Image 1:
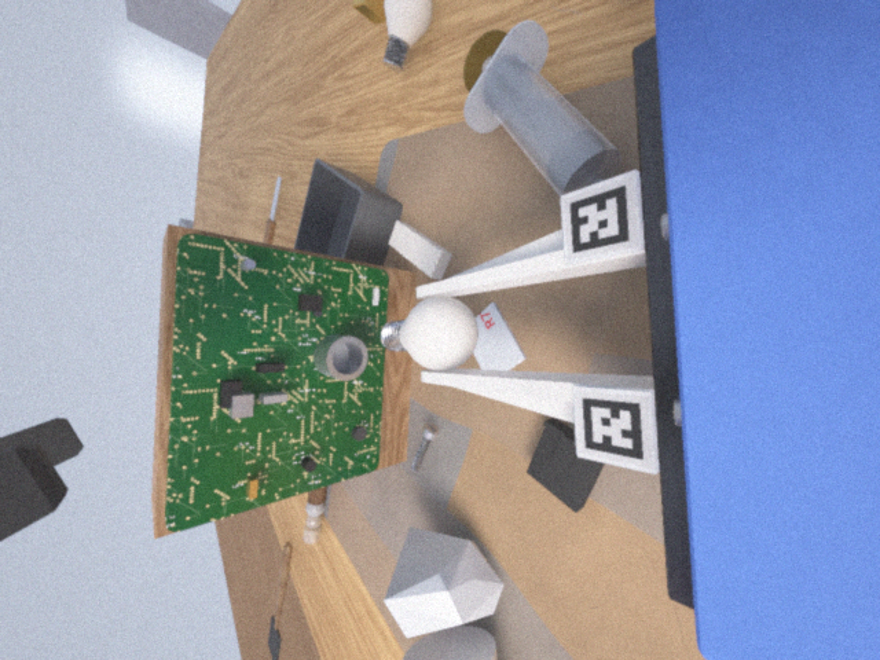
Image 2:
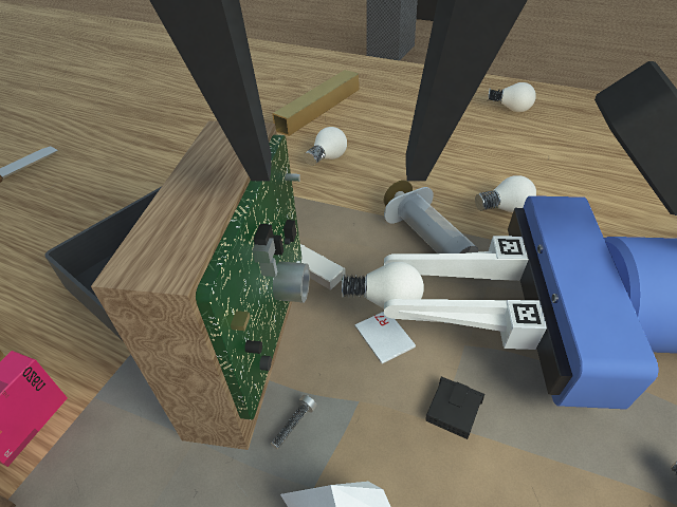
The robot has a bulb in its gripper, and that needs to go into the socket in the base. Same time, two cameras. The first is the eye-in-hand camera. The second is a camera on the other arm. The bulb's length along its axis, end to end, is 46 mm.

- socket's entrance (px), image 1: [348, 358]
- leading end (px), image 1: [392, 336]
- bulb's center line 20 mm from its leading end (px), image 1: [421, 334]
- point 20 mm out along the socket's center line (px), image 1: [370, 363]
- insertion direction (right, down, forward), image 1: [-0.68, -0.05, 0.73]
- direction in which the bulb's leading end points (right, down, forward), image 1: [-0.71, 0.05, 0.71]
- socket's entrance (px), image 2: [305, 283]
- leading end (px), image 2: [342, 285]
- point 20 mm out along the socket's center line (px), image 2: [342, 286]
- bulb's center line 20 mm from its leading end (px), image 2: [377, 286]
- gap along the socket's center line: 17 mm
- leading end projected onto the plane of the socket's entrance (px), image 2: [311, 282]
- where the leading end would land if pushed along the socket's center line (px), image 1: [372, 334]
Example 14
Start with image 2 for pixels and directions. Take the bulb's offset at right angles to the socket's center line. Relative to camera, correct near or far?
Near
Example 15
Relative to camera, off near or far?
Far
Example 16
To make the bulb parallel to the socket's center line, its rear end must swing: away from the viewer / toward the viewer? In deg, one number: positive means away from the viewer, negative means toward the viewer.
-5
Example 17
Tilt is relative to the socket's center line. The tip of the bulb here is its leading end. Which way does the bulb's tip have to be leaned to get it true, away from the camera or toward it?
Away
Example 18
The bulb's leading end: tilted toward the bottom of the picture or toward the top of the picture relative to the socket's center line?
down
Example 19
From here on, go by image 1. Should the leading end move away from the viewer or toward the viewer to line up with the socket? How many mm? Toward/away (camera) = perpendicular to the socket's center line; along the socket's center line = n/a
11 mm toward
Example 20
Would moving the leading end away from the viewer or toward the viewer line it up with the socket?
toward
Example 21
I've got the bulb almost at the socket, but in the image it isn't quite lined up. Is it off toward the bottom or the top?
top
